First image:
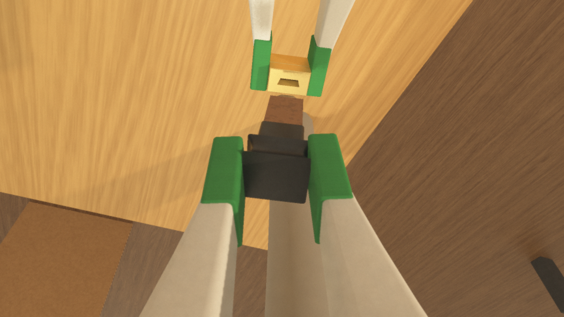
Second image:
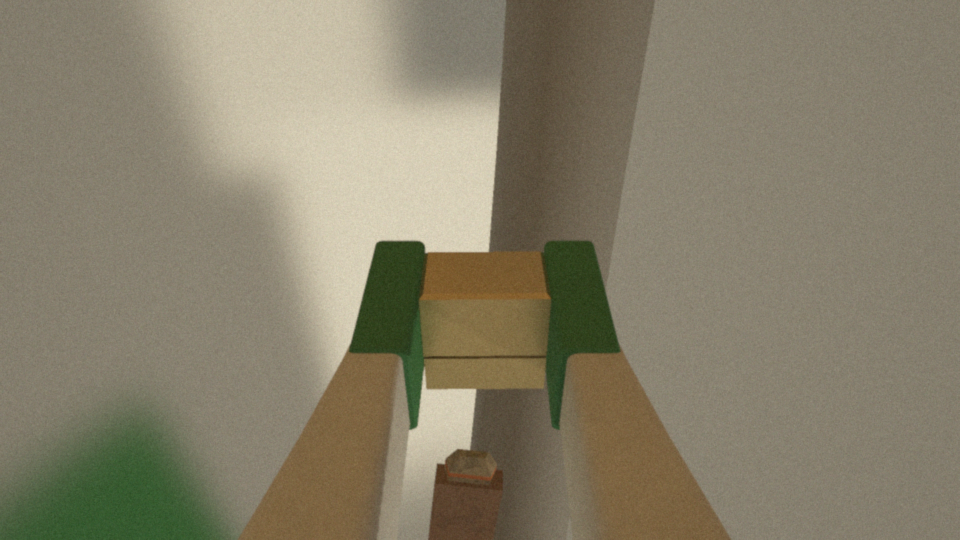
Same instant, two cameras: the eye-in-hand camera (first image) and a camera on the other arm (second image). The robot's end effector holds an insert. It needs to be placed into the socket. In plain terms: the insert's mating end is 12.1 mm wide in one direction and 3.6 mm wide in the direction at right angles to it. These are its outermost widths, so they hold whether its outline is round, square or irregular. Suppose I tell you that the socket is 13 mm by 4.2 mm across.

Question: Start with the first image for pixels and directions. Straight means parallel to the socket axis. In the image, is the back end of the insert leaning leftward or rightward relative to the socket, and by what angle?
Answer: Leftward, 5.2°
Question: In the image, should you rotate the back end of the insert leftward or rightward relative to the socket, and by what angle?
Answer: Rightward, 5.2°
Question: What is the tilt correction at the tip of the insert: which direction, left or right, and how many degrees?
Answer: Left, 5.2°
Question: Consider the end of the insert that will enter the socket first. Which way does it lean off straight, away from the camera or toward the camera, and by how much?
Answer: Away from the camera, 6.8°
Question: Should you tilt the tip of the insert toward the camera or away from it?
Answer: toward
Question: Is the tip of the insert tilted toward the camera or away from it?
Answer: away
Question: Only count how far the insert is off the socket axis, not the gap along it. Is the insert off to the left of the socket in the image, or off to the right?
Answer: It's off to the left.
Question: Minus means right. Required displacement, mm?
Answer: -1.8 mm
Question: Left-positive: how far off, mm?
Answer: 1.8 mm
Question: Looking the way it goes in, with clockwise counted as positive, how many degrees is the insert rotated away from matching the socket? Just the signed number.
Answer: -2.9
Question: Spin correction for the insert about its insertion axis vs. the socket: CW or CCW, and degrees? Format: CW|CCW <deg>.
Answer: CW 2.9
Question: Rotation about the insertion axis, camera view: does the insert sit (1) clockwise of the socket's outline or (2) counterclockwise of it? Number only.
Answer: 2
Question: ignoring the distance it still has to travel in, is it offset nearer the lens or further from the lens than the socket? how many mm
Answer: nearer the lens, 4.0 mm
